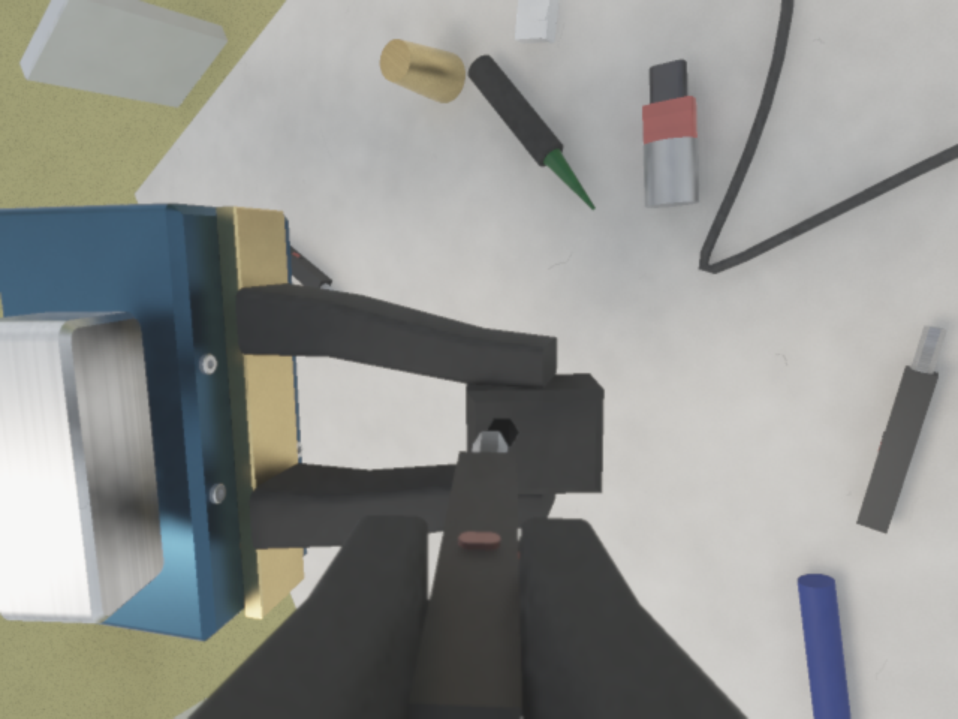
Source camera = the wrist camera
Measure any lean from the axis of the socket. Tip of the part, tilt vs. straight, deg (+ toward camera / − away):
4.5°
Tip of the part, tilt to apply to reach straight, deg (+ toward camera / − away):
-4.5°
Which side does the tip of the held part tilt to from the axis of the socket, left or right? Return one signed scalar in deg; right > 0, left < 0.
3.2
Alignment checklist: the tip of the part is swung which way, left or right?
right
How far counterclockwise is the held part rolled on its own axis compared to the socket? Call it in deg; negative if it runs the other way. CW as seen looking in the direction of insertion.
-1.5
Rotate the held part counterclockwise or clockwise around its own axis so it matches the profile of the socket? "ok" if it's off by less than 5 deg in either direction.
ok
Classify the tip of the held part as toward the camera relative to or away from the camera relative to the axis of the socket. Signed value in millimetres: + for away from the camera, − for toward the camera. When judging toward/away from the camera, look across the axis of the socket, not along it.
0.3
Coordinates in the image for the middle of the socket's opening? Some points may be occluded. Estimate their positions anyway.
(502, 433)
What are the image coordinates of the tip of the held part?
(490, 444)
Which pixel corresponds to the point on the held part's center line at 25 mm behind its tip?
(486, 494)
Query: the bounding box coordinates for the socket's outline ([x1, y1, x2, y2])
[486, 419, 518, 447]
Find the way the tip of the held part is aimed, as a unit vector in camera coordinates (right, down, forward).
[0.05, -0.25, 0.97]
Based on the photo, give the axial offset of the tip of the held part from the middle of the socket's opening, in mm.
7.1
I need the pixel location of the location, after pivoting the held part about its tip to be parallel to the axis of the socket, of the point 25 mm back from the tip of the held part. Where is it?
(492, 484)
